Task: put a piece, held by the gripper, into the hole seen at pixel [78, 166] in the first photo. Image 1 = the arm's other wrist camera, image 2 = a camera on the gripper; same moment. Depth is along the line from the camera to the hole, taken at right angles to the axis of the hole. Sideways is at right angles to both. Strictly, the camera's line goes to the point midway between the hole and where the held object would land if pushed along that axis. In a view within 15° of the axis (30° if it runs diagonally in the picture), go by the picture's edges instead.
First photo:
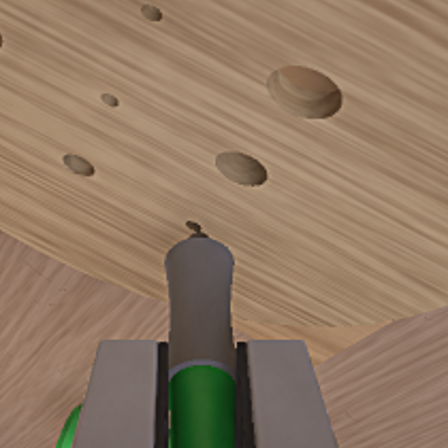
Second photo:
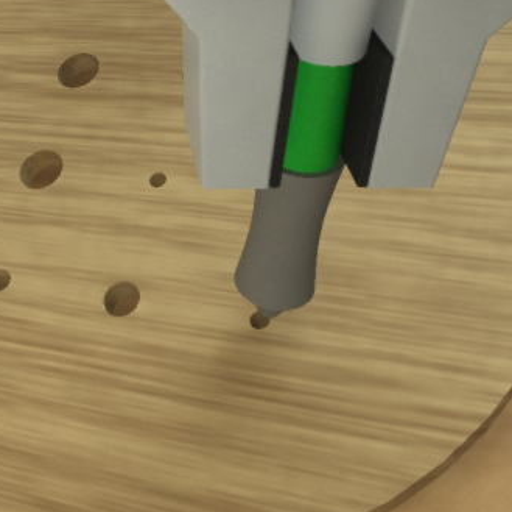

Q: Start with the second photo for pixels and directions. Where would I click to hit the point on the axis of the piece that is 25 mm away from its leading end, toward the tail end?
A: (294, 186)
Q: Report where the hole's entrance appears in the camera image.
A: (120, 298)
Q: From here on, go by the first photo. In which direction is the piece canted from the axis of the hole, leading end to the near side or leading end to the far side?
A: Far side
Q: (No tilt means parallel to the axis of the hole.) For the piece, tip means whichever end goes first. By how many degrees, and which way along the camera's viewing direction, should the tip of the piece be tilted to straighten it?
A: 22° toward the camera
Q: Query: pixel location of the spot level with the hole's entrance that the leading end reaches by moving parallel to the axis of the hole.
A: (203, 228)
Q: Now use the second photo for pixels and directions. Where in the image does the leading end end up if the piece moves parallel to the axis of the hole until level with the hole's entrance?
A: (271, 315)
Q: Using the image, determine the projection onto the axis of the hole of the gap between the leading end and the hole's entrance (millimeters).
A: 2
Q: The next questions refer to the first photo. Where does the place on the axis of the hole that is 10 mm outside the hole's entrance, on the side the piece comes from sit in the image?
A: (54, 209)
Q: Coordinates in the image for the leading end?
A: (198, 239)
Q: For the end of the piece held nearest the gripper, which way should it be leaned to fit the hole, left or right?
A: left
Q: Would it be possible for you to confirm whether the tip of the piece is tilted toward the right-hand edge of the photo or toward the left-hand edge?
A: It is tilted toward the left-hand edge.
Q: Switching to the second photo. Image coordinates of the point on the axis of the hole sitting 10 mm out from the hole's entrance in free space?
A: (103, 272)
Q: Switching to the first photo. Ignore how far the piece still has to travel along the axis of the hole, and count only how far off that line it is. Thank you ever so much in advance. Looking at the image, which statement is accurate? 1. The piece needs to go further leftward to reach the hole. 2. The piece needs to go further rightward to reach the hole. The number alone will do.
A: 1
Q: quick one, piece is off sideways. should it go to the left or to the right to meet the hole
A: to the left
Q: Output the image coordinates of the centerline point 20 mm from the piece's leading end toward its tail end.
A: (200, 326)
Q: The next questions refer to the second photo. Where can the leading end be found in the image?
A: (268, 308)
